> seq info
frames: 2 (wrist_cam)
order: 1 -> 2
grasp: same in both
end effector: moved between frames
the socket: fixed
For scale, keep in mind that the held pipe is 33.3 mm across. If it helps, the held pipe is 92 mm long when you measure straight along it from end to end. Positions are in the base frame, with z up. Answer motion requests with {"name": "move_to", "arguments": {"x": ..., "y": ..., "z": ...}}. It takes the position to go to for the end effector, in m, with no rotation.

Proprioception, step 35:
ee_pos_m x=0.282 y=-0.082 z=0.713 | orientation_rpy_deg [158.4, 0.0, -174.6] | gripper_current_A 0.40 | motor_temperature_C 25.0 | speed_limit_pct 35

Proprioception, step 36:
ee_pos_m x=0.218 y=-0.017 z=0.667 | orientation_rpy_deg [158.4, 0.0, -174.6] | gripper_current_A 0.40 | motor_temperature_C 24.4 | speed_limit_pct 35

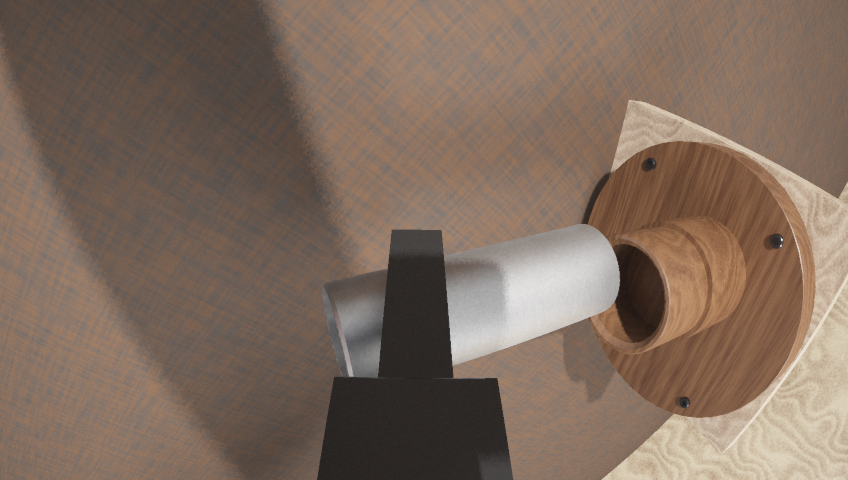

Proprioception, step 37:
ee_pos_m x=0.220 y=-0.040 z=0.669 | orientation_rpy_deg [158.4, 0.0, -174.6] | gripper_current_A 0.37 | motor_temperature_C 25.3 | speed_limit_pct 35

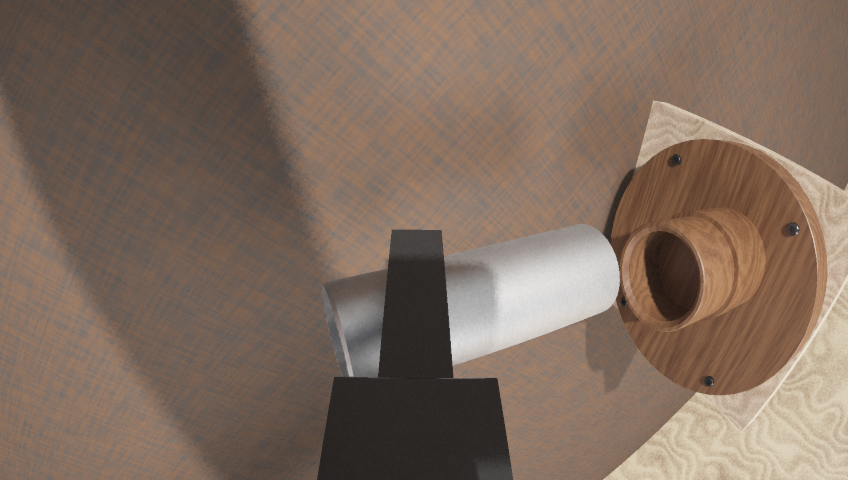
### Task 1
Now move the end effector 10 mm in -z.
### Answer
{"name": "move_to", "arguments": {"x": 0.220, "y": -0.040, "z": 0.659}}
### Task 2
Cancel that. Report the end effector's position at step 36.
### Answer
x=0.218 y=-0.017 z=0.667
